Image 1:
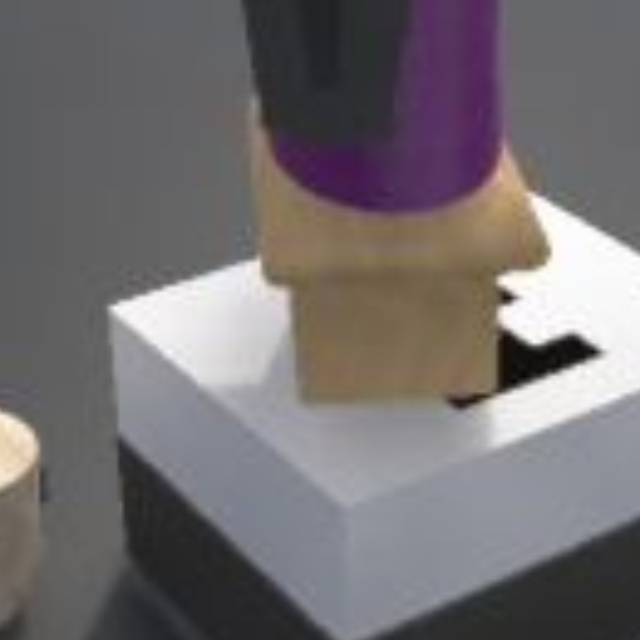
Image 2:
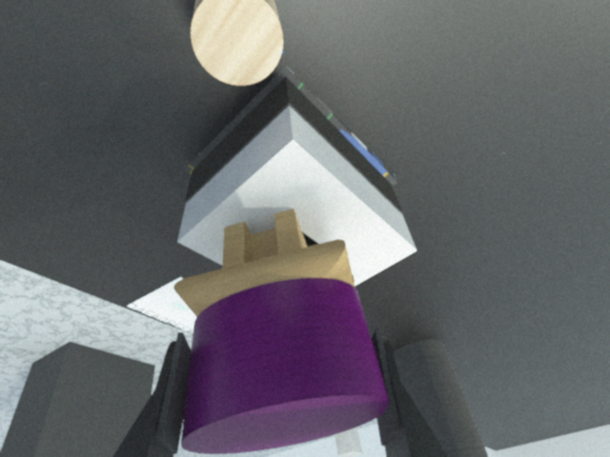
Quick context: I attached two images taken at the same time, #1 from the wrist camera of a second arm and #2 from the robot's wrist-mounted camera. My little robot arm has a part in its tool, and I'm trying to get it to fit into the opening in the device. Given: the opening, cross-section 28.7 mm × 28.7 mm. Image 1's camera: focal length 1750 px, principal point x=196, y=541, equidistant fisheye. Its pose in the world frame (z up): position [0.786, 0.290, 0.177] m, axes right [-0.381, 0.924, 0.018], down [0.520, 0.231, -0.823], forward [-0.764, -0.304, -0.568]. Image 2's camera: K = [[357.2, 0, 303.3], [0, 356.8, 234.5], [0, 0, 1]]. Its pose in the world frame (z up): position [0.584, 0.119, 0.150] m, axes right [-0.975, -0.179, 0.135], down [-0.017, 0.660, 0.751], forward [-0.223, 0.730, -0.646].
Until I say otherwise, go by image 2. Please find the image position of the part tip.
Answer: x=269, y=240
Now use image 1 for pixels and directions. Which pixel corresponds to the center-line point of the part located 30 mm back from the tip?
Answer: x=383, y=167
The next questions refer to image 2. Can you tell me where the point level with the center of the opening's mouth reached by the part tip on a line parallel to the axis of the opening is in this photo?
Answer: x=269, y=238
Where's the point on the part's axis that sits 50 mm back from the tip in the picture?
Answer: x=278, y=350
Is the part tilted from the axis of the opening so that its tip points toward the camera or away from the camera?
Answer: Away
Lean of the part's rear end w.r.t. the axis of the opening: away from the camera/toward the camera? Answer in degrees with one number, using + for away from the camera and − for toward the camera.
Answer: -2
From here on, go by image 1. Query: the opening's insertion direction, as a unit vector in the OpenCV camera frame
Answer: [0.05, 0.80, 0.60]
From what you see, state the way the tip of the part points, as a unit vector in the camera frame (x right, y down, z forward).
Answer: [0.08, 0.83, 0.56]
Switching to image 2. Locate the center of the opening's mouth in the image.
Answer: x=290, y=256
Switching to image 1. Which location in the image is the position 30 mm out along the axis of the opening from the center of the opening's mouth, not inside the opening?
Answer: x=483, y=161
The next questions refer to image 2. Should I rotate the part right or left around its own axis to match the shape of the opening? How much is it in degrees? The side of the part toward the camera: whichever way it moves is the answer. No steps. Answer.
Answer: Left, 30 degrees
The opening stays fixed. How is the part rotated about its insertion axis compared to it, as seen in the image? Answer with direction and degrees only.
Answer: clockwise 30 degrees
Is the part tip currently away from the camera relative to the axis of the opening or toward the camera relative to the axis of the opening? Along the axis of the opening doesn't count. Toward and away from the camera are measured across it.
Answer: Toward
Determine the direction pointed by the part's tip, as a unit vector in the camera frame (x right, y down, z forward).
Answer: [-0.13, -0.69, 0.72]
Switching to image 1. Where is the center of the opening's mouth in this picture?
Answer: x=476, y=340
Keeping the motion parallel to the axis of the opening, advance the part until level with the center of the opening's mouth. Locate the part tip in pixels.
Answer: x=388, y=362
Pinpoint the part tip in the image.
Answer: x=389, y=355
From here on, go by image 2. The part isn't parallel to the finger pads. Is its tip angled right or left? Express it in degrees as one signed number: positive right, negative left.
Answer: -5
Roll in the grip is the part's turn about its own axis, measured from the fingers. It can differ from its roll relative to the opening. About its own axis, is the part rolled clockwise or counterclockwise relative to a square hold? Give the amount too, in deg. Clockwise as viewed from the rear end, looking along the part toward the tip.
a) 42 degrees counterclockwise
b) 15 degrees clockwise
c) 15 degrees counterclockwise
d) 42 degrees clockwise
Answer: c
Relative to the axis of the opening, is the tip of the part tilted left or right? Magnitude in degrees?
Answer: Left, 3 degrees
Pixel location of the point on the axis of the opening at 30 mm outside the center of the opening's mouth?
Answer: x=294, y=315
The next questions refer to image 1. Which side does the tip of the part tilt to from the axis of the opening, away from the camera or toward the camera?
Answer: Toward
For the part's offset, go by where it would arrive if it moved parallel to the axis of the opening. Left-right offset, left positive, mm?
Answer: 13.1 mm
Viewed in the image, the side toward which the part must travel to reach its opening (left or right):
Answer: Right
